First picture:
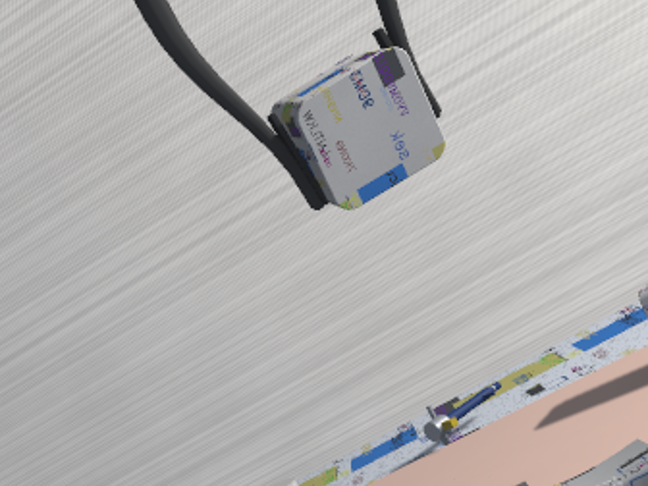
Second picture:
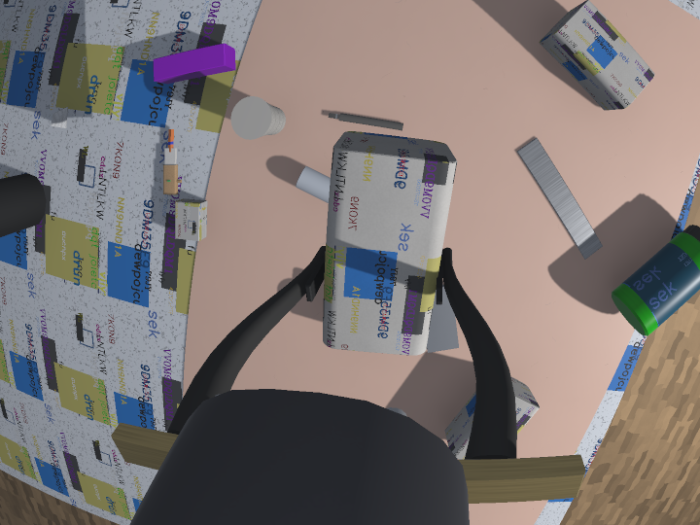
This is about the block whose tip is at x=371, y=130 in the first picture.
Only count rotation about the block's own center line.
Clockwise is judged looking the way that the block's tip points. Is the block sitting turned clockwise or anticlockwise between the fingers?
Anticlockwise
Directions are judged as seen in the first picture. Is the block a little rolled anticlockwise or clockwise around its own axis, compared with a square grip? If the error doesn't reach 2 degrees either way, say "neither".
Clockwise
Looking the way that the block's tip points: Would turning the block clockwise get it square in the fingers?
Yes
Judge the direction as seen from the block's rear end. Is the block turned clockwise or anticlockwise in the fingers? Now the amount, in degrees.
6 degrees anticlockwise
